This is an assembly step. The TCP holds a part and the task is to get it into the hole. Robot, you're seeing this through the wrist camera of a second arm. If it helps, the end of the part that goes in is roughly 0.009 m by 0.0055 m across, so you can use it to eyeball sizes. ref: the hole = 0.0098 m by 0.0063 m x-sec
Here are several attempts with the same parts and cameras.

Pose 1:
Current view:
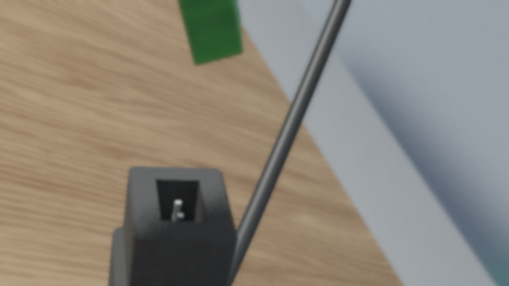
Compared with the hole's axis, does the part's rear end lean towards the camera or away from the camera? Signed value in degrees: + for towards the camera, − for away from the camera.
+6

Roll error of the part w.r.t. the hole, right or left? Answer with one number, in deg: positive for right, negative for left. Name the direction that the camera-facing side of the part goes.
-7

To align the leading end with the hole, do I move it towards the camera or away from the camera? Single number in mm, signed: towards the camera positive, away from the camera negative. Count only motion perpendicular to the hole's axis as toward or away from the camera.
0

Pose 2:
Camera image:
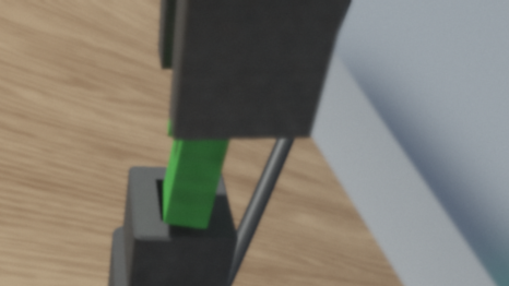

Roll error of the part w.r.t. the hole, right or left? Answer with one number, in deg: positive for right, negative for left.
-5

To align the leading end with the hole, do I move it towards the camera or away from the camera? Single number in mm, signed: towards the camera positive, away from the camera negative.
-3
